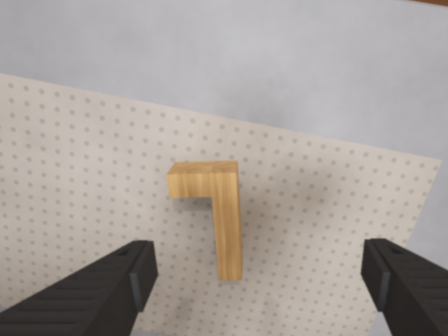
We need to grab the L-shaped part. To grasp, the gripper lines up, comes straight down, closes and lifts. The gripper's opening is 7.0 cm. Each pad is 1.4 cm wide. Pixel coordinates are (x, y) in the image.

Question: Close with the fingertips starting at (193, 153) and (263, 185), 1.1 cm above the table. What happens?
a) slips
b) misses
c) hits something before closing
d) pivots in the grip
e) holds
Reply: a
